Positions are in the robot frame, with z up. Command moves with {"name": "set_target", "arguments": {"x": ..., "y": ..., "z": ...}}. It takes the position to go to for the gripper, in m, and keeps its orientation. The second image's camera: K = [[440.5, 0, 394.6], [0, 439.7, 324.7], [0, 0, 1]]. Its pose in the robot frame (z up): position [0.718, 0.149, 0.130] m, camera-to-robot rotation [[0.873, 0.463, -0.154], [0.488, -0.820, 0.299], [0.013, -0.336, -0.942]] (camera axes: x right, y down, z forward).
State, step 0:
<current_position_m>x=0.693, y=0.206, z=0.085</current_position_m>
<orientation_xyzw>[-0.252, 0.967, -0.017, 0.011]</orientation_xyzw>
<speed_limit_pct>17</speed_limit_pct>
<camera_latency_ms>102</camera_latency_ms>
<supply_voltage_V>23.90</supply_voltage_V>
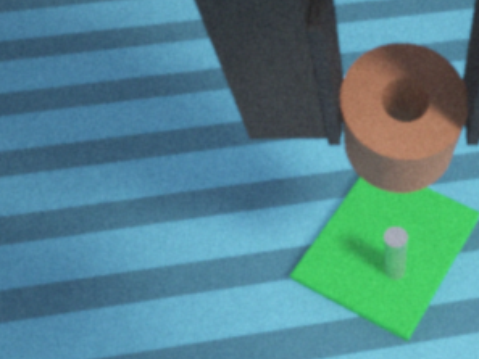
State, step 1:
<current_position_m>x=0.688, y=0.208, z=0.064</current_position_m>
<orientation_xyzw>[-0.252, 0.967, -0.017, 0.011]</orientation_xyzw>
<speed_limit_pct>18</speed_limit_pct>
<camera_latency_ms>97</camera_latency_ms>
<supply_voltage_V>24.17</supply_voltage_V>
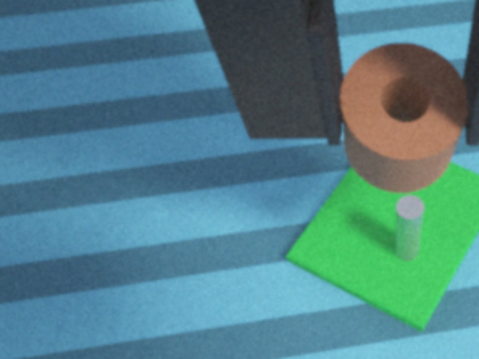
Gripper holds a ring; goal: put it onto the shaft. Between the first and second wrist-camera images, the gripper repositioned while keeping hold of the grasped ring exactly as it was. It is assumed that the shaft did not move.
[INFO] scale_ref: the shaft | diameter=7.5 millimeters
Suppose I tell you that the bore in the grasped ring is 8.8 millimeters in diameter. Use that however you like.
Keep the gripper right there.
{"name": "set_target", "arguments": {"x": 0.688, "y": 0.208, "z": 0.064}}
